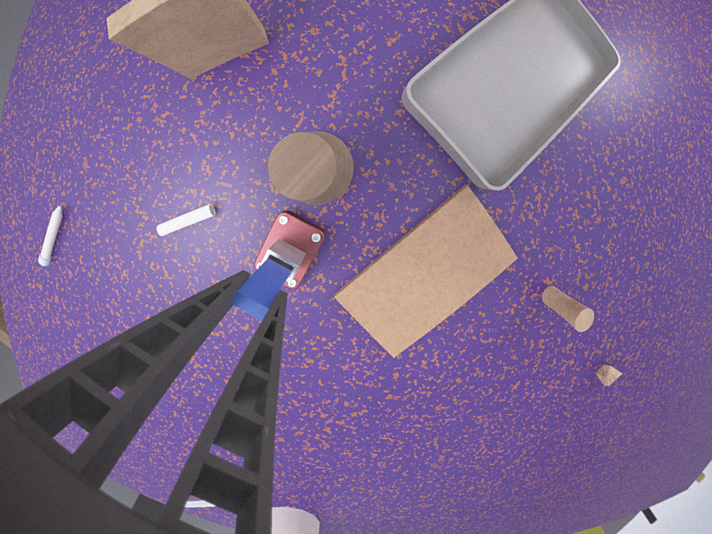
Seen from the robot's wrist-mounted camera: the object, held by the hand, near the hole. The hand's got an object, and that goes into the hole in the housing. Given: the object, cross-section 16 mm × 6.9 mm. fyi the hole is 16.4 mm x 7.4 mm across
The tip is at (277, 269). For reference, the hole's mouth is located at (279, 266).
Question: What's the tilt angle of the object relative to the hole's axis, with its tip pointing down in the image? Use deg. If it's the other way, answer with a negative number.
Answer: 0
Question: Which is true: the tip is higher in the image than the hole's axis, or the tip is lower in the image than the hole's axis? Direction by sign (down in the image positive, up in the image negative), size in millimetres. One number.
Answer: +0.1
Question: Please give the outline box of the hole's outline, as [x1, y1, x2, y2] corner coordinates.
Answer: [264, 254, 293, 277]
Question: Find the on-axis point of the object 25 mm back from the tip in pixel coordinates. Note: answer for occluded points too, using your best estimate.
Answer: (266, 283)
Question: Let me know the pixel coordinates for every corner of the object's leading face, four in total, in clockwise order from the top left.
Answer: (267, 257), (291, 270), (286, 280), (262, 267)
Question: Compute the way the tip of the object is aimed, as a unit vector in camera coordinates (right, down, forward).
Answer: [-0.01, -0.28, 0.96]
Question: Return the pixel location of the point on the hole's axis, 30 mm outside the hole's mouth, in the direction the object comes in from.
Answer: (267, 282)
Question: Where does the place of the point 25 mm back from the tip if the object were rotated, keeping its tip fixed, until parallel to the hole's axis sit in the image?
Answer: (266, 283)
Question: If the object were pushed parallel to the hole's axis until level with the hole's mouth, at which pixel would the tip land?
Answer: (279, 266)
